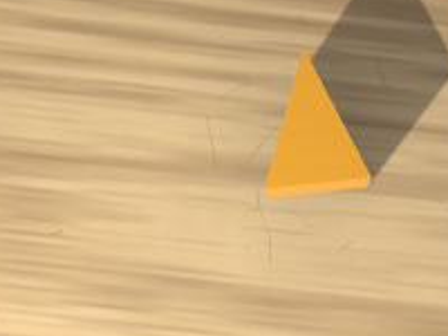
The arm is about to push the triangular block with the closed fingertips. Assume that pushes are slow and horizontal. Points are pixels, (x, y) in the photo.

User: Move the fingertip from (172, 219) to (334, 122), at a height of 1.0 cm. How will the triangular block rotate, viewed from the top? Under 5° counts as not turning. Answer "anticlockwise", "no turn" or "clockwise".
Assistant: no turn
